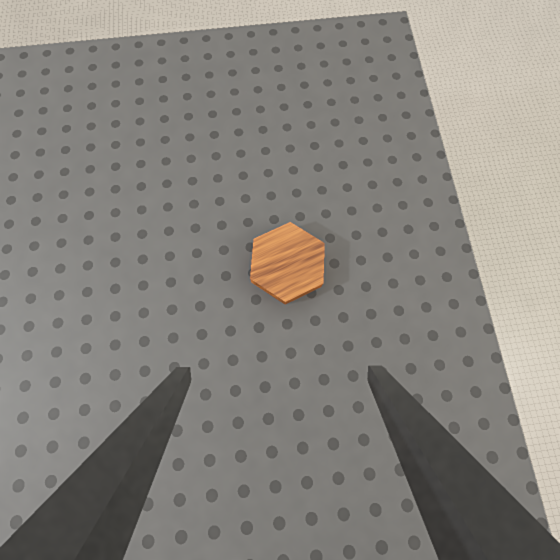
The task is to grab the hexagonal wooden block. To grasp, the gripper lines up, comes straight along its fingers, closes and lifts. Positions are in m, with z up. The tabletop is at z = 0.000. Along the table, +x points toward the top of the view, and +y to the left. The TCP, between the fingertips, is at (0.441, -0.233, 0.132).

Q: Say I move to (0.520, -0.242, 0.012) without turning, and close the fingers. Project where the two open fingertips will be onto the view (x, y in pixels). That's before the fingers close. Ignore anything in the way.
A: (246, 267) and (332, 266)

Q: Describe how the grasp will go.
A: It's held firmly, and lifts cleanly.
